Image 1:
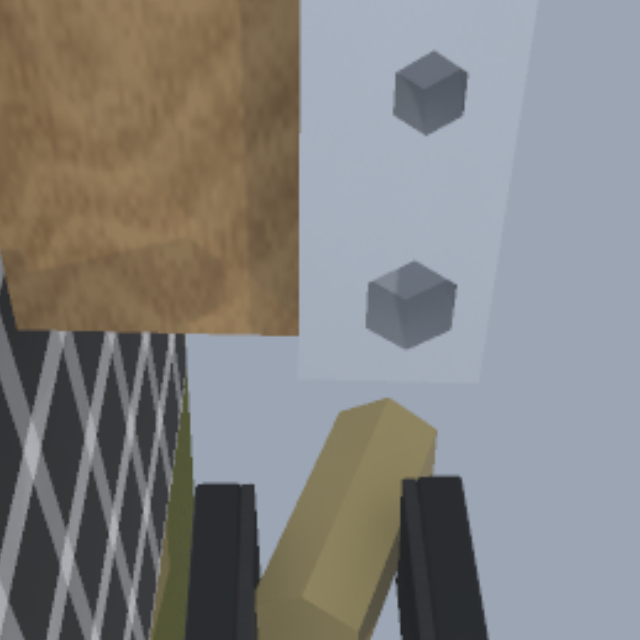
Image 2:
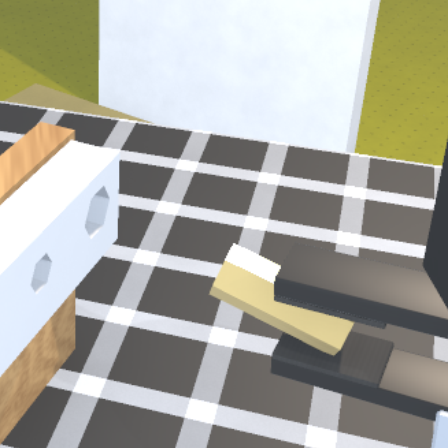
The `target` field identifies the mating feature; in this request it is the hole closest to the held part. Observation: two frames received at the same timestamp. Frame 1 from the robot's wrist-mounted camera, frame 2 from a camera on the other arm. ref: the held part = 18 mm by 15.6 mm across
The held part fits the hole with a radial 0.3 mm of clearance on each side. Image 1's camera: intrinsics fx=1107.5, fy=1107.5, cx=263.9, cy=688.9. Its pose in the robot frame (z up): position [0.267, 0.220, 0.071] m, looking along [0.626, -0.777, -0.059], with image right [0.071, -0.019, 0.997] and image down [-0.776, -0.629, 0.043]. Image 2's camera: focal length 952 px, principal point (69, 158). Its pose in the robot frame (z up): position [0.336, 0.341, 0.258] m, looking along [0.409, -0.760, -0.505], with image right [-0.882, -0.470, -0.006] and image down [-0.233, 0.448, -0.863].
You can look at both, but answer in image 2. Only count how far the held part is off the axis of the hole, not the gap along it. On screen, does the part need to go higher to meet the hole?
Yes

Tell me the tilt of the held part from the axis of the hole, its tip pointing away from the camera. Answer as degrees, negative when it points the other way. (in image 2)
-12

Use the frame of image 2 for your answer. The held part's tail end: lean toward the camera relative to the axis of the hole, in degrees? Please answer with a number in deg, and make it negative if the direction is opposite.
-12

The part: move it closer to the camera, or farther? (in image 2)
Farther

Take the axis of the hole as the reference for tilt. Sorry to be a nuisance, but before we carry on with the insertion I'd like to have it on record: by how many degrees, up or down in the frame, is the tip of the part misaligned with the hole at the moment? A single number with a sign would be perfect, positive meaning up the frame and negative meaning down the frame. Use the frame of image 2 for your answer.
+10°

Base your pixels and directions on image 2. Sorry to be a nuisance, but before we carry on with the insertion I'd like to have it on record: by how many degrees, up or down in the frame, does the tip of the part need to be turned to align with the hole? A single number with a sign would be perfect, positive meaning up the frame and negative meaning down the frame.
-10°
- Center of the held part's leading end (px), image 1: (386, 442)
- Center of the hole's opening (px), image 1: (410, 306)
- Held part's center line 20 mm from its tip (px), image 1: (349, 530)
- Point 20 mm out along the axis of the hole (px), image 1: (411, 370)
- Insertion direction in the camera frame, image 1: [0.07, -0.78, 0.63]
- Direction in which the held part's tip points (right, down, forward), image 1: [0.33, -0.77, 0.54]
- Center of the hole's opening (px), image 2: (97, 212)
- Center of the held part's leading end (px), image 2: (221, 268)
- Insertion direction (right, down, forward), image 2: [-0.88, -0.23, 0.41]
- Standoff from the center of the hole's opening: 45.6 mm
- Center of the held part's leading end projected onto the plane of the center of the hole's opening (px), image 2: (91, 230)
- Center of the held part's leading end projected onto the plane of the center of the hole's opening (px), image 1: (387, 284)
